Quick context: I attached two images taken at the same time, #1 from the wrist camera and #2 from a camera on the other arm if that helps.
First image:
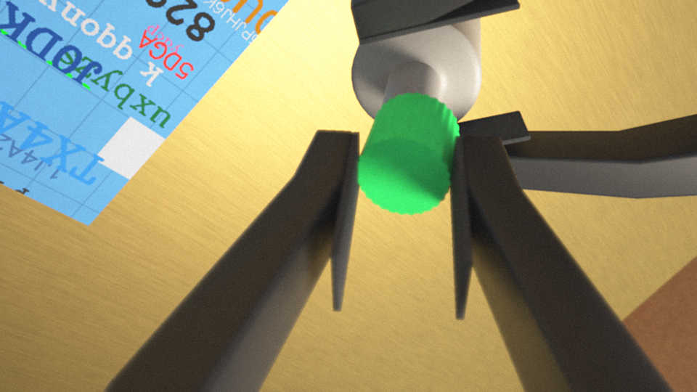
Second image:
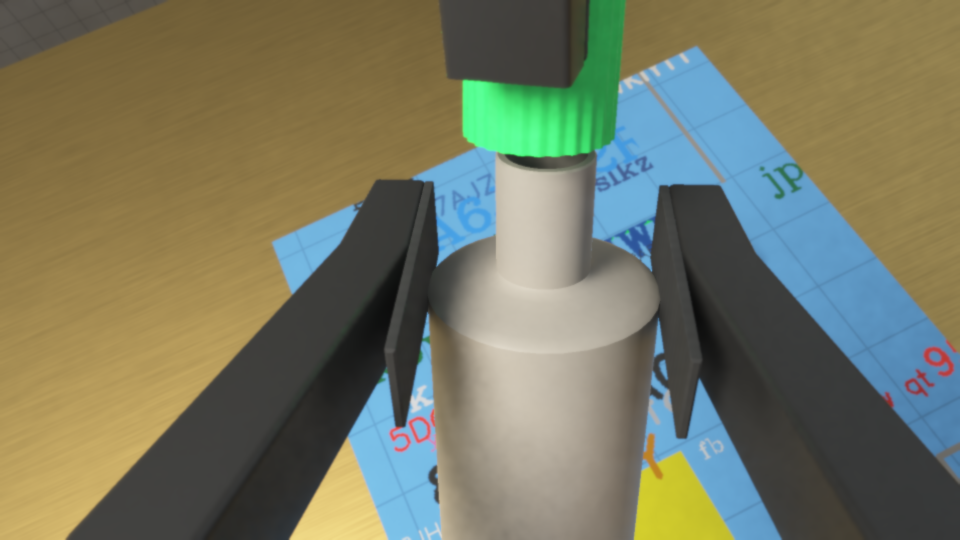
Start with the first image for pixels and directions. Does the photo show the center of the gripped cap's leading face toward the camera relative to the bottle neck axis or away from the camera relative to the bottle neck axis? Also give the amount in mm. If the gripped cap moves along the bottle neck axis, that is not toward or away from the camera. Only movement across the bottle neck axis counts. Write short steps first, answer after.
The first image: leading end at [415, 130], bottle neck at [408, 120]
The second image: leading end at [538, 132], bottle neck at [546, 152]
Let g be the gap along the axis, d the offset away from the first image's camera, and s the offset to the right in the first image
s ≈ 2.1 mm
In the first image it looks 2.0 mm out along the axis: 0.52 g + 0.86 d - 0.01 s = 2.0
In the second image it looks 2.4 mm out along the axis: 0.93 g + 0.12 d - 0.36 s = 2.4
Solving: g = 3.4 mm, d = 0.3 mm
Answer: away, 0.3 mm

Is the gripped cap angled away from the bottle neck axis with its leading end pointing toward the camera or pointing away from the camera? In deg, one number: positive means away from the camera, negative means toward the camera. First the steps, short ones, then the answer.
Leading end at [415, 130]
10 mm back along its center line: [408, 156]
If it were straight, that would be at [412, 156]
The difference has a component of 0.3 px away from the camera
At about 4.0 px/mm, that's 0.3 / 4.0 = 0.1 mm
Its rear end leans asin(0.1 / 10) = 1° that way, so its leading end points toward the camera
Answer: -1

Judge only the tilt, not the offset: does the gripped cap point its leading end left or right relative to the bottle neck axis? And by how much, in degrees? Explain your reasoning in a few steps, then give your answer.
Leading end at [415, 130]
10 mm back along its center line: [408, 156]
If it were straight, that would be at [412, 156]
The difference has a component of 3.5 px left
At about 4.86 px/mm, that's 3.5 / 4.86 = 0.7 mm
Its rear end leans asin(0.7 / 10) = 4° that way, so its leading end points right
Answer: right, 4°

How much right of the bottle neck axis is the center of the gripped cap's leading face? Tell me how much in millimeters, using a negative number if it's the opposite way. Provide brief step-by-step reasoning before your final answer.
Leading end at [415, 130], bottle neck at [408, 120]
Gap along the axis ≈ 3.4 mm
Pushed straight on, it lands at [417, 123]
Its miss has a component of 9.3 px right
Scale that way ≈ 4.48 px/mm
Offset = 9.3 / 4.48 = 2.1 mm
Answer: 2.1
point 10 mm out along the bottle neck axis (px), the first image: [403, 144]
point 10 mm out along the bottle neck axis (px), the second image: [548, 75]
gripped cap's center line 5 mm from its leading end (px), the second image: [540, 92]
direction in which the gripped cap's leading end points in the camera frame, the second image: [0.00, 0.90, 0.44]
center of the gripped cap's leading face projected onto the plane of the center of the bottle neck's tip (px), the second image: [538, 158]
